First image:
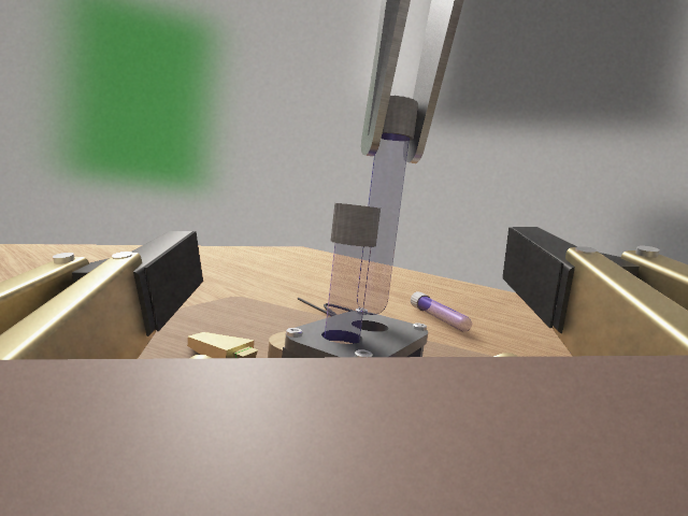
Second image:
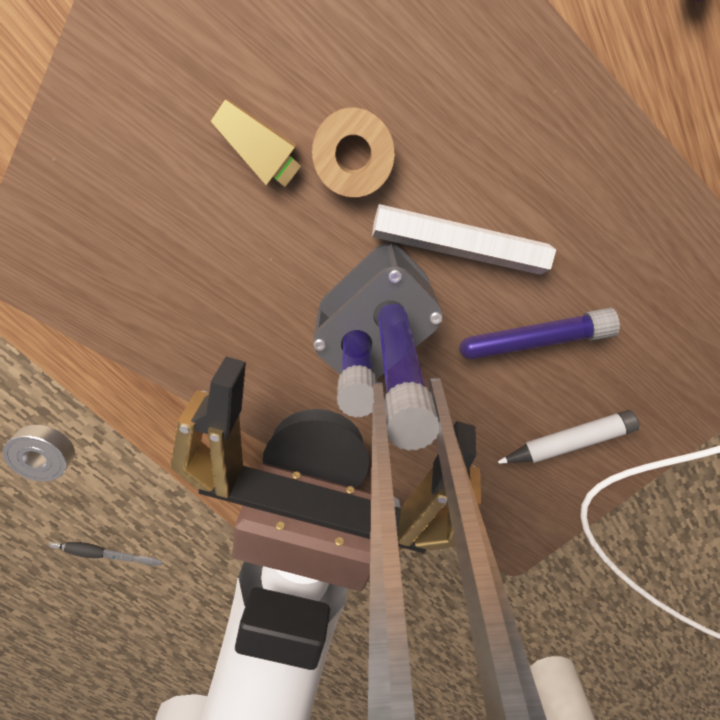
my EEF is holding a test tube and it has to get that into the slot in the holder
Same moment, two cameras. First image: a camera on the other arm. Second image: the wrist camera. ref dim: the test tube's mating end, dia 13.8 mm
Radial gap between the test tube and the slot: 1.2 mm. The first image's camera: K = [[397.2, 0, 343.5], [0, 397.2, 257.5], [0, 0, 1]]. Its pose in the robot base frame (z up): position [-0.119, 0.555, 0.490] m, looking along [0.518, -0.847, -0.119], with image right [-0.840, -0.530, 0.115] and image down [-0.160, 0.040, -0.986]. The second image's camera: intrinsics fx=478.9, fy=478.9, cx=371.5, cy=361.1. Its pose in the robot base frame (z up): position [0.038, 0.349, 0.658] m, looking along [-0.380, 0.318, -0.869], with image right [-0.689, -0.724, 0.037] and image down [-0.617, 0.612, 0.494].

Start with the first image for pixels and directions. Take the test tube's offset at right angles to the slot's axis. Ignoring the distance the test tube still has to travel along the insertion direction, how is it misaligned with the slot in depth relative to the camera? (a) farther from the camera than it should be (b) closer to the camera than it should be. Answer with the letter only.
a

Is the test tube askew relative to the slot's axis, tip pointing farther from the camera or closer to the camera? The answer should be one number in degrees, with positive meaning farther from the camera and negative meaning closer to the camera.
0.0

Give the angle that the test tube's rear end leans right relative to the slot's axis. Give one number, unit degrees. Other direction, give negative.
0.0

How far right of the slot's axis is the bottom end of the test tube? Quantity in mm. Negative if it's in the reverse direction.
-0.4
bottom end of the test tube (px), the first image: (370, 314)
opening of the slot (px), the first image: (369, 325)
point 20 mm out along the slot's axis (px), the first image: (375, 280)
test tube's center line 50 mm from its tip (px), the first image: (384, 200)
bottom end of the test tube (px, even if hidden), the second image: (391, 312)
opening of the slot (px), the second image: (389, 315)
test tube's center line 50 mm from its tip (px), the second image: (401, 364)
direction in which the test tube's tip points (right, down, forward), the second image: [-0.04, -0.49, 0.87]
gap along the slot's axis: 4.2 mm
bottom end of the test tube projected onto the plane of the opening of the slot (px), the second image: (391, 309)
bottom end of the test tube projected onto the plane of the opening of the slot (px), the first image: (369, 323)
